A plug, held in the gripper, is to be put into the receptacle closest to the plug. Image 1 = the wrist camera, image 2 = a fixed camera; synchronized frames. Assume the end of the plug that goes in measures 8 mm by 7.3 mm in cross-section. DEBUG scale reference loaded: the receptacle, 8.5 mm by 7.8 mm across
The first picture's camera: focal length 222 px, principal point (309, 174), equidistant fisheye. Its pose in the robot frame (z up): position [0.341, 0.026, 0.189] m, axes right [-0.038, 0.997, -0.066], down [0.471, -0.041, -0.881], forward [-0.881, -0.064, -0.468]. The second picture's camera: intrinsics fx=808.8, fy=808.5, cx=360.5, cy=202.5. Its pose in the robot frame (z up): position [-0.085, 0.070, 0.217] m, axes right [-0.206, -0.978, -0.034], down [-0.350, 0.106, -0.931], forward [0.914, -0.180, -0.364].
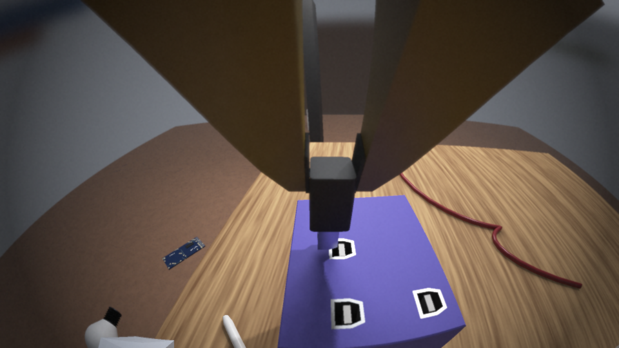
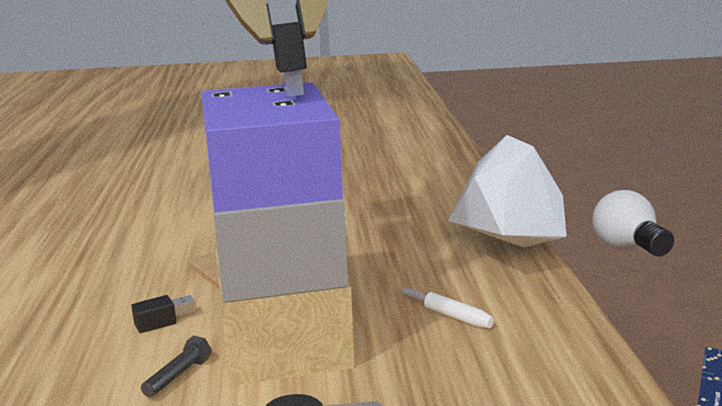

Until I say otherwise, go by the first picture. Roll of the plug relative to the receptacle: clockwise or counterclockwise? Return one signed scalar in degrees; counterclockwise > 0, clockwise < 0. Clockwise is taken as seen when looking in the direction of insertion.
1
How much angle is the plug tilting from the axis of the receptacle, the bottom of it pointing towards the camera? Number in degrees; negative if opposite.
-3
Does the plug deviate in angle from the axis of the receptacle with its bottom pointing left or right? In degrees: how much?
Left, 4 deg
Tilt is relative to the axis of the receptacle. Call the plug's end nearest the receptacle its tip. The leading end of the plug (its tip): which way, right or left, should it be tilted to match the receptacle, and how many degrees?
Right, 4°
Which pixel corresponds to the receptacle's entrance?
(341, 248)
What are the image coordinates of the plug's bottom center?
(327, 242)
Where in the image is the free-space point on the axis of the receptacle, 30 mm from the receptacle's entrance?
(343, 181)
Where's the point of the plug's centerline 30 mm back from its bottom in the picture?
(331, 173)
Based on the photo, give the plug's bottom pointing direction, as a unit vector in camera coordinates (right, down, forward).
[0.01, 0.86, 0.52]
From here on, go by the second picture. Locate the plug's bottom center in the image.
(295, 94)
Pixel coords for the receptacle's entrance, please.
(283, 103)
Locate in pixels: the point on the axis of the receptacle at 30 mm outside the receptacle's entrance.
(279, 38)
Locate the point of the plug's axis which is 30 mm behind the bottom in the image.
(286, 29)
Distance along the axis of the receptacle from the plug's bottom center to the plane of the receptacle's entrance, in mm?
3.8 mm
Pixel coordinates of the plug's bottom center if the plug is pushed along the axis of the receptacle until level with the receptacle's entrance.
(295, 102)
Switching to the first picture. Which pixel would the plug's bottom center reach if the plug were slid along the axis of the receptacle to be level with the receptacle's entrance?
(327, 248)
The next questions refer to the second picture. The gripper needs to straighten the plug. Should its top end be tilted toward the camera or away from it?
toward
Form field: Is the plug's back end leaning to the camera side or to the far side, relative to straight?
The back end leans 3° to the far side.
